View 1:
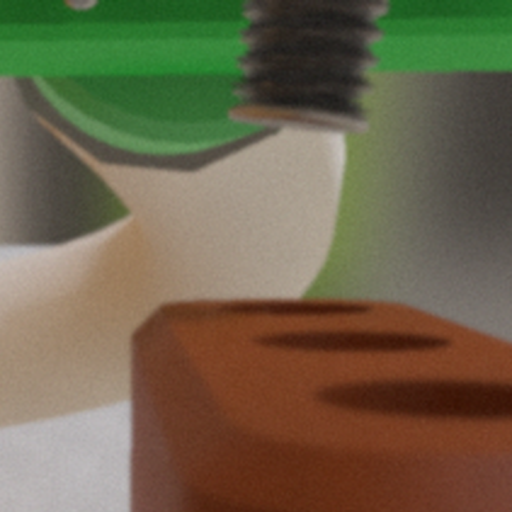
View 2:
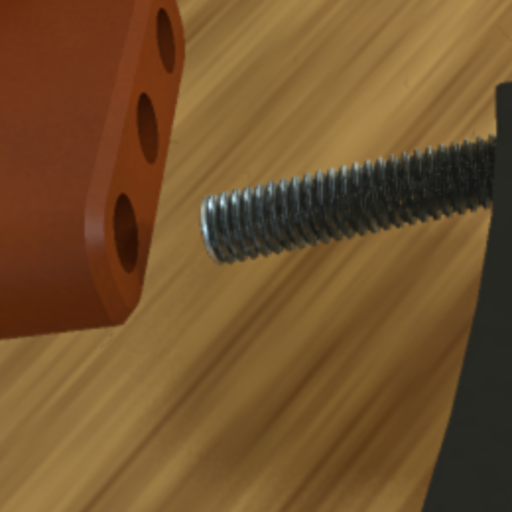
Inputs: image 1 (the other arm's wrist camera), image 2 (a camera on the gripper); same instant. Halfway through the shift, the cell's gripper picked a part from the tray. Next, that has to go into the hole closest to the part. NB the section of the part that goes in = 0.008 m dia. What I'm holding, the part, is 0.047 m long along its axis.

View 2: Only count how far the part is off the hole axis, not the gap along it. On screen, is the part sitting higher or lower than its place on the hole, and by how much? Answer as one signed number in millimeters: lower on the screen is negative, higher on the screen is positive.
-0.9 mm
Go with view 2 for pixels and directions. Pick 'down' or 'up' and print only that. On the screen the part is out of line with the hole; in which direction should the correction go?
up
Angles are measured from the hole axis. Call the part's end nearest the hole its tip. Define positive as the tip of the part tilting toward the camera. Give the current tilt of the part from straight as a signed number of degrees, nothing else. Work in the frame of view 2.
-5
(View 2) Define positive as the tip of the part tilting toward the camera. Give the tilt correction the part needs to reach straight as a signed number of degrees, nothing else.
5
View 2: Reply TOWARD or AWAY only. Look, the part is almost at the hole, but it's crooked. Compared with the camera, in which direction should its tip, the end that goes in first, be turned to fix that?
TOWARD
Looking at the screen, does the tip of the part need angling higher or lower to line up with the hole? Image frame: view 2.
Higher
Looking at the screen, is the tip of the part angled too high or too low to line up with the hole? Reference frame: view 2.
Too low
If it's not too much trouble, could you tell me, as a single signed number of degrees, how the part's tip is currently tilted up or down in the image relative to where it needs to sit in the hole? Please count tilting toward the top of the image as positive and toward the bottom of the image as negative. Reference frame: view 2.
-5°
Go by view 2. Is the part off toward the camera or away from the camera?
toward the camera
